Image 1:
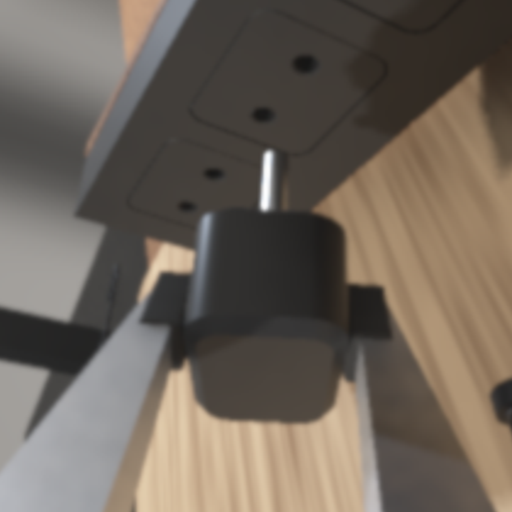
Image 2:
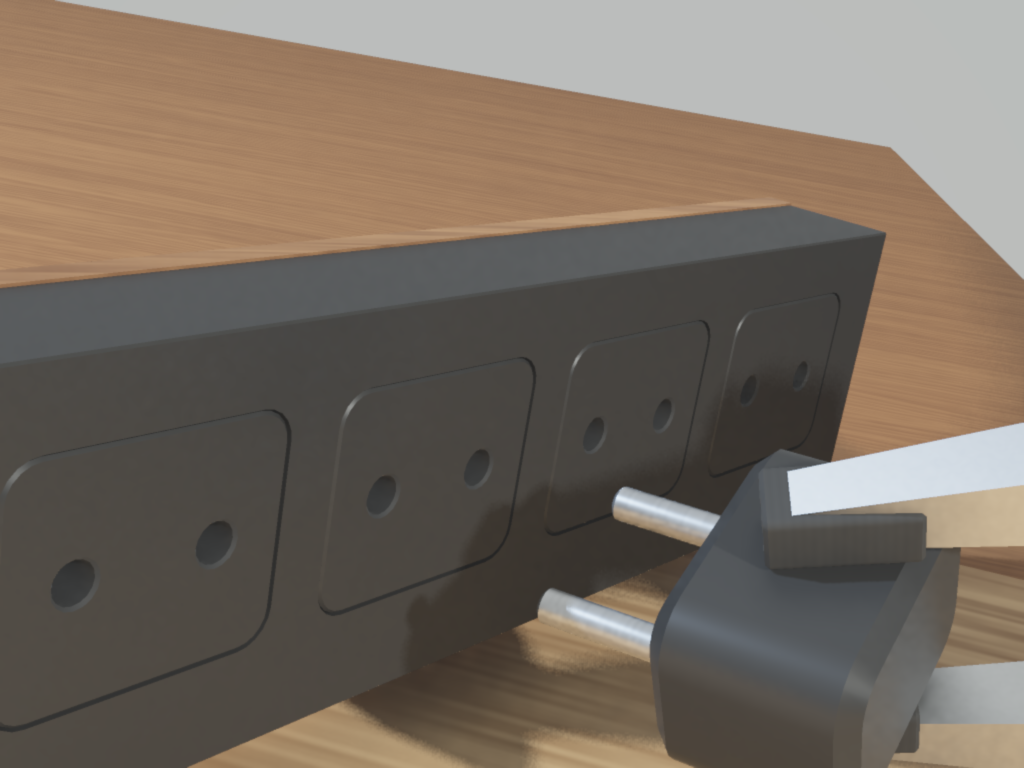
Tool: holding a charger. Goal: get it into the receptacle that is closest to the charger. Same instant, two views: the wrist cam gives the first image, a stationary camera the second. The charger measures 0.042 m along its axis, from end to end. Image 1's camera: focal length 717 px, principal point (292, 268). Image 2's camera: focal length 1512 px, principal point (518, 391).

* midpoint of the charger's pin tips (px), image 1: (276, 190)
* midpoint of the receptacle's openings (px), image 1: (283, 91)
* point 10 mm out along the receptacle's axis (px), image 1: (281, 129)
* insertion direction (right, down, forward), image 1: [0.05, -0.89, 0.45]
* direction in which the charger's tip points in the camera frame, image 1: [0.03, -0.82, 0.58]
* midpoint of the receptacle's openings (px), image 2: (433, 481)
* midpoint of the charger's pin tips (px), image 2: (582, 551)
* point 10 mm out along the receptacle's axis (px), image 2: (490, 508)
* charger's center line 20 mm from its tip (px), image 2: (730, 601)
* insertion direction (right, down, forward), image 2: [-0.77, -0.31, 0.56]
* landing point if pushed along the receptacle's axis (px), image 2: (433, 481)
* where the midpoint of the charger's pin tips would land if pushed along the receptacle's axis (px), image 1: (283, 91)
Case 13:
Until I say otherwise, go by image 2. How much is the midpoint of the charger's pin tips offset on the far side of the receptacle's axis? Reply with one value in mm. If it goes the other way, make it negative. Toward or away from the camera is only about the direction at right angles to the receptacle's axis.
0.0
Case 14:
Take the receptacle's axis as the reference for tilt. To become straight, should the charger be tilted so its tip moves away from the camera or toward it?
It should be tilted so its tip moves away from the camera.
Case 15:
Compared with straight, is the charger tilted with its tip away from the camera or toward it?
It's tilted with its tip toward the camera.
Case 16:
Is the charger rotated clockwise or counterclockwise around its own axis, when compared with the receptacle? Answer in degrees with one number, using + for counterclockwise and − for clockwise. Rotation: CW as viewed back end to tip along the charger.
27
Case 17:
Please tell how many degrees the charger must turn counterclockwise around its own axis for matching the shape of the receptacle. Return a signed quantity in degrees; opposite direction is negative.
-27
